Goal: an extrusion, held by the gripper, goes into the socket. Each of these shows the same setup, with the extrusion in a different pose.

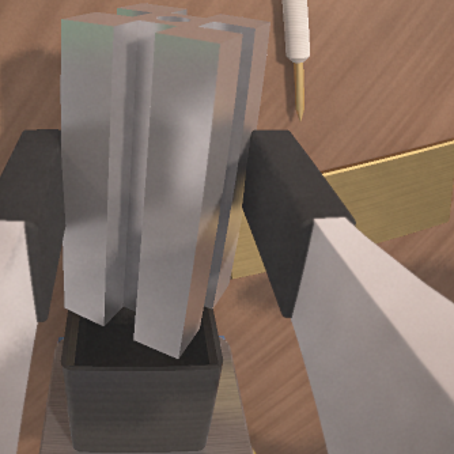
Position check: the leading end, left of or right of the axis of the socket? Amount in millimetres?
right, 2.3 mm

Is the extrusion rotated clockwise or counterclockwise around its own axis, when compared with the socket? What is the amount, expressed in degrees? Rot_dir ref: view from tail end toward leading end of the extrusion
clockwise, 30.7°

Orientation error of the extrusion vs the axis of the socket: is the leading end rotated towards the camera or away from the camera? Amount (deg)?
towards, 0.1°

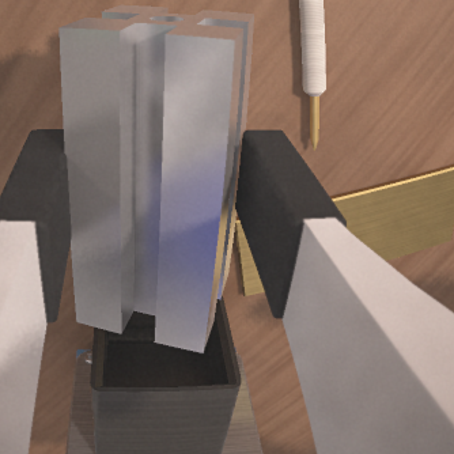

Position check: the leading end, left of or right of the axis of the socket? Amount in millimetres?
left, 2.1 mm

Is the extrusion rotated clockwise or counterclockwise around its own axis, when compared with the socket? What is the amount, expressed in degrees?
clockwise, 19.9°

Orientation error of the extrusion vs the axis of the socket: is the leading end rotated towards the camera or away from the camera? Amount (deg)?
towards, 0.9°

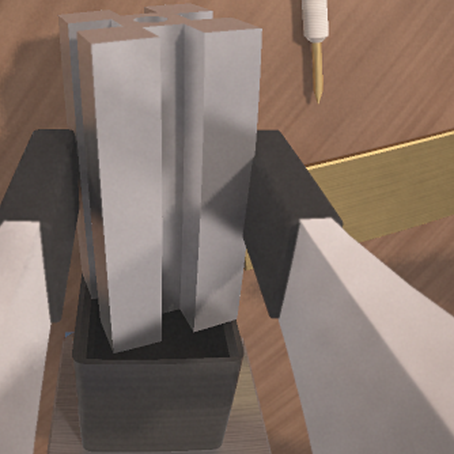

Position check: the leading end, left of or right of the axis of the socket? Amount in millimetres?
left, 0.3 mm

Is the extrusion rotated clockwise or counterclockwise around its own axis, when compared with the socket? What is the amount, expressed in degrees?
counterclockwise, 17.5°

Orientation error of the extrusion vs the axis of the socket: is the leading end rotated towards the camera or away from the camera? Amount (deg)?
away, 1.2°

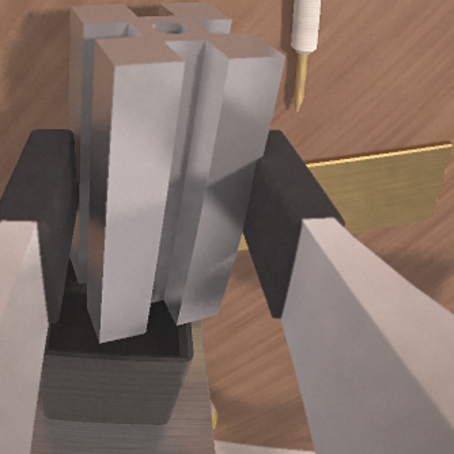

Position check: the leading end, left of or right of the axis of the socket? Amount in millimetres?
right, 5.5 mm

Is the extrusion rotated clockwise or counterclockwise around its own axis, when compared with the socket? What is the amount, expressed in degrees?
counterclockwise, 18.6°

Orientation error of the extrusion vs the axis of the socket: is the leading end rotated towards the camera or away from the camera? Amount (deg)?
towards, 1.4°

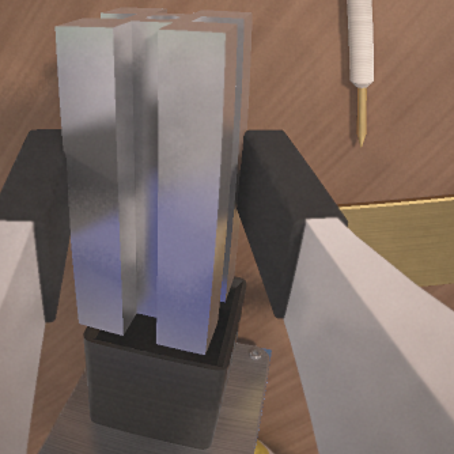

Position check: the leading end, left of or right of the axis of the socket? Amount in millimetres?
left, 2.6 mm

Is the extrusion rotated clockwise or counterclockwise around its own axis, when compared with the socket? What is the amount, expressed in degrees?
clockwise, 3.4°

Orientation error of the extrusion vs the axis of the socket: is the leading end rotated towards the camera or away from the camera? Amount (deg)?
towards, 1.8°

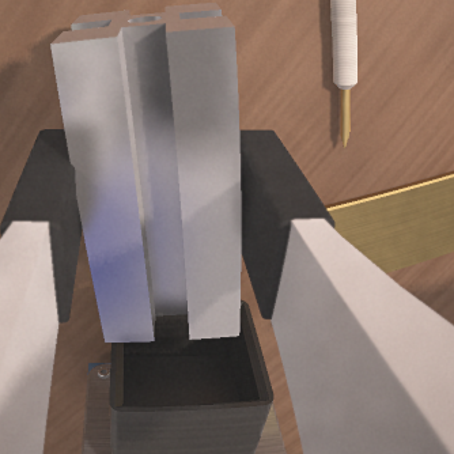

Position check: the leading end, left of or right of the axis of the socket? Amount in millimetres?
left, 4.9 mm

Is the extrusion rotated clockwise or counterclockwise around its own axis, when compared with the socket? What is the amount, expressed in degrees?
clockwise, 4.0°

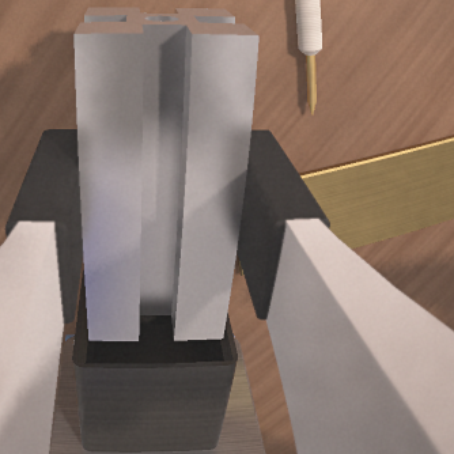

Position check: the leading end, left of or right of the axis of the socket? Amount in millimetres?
0.0 mm

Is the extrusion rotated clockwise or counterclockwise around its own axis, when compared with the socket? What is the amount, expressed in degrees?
0.0°

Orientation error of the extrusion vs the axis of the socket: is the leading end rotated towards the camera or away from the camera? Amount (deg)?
0.0°

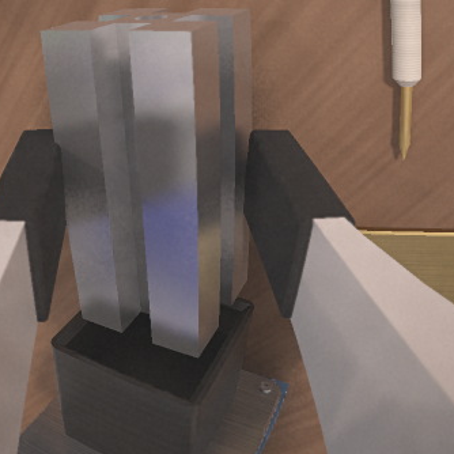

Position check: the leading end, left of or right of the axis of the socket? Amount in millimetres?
right, 2.2 mm

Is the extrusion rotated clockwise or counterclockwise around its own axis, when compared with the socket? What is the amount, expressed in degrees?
clockwise, 0.9°

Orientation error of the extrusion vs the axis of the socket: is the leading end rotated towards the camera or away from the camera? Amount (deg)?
towards, 1.8°
